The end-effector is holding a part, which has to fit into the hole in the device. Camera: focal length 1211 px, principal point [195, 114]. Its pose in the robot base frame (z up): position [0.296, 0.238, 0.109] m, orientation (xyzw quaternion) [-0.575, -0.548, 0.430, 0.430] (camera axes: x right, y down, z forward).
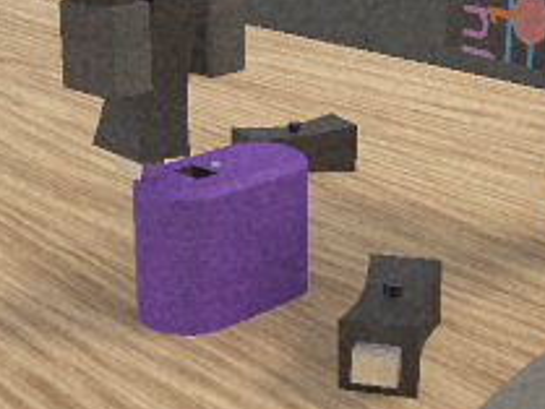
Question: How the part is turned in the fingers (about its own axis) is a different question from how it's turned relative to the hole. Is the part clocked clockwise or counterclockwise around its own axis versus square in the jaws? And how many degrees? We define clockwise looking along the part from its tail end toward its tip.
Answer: Unclear from this view: probably between 8° clockwise and 23° counterclockwise. A closer look or another angle would help.
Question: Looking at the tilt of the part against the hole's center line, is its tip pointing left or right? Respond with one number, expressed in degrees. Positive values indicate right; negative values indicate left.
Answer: -7
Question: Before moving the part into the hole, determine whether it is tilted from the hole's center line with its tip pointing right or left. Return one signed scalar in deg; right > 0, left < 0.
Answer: -7
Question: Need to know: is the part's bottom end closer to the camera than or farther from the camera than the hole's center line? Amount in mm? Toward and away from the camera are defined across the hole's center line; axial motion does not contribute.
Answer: 3 mm closer
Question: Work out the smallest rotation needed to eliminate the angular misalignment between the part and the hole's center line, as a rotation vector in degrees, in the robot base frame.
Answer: [7, 3, 0]
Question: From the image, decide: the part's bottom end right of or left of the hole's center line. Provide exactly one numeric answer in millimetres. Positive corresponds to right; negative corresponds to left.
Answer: -12
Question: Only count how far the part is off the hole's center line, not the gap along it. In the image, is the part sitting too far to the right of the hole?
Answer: No
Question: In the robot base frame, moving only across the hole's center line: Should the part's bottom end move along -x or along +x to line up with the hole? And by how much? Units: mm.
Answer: 3 mm -x
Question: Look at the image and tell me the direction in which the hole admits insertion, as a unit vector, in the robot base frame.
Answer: [0.00, 0.00, -1.00]
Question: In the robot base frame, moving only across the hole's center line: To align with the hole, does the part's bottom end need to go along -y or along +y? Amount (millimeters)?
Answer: 12 mm +y
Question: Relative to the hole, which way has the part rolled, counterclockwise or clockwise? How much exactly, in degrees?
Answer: Unclear from this view: somewhere between 19° clockwise and 12° counterclockwise. I'd look again from closer, or from another side.
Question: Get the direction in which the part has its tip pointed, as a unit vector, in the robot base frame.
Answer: [0.06, -0.13, -0.99]
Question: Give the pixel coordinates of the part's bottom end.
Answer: [138, 174]
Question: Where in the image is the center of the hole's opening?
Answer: [195, 171]
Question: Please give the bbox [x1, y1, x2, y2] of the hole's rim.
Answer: [171, 164, 219, 179]
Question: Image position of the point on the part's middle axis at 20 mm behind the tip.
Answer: [148, 80]
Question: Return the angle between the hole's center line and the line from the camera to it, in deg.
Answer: 72
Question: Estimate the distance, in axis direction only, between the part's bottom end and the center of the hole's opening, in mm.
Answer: 1
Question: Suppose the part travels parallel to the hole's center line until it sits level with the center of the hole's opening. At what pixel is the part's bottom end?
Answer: [138, 177]
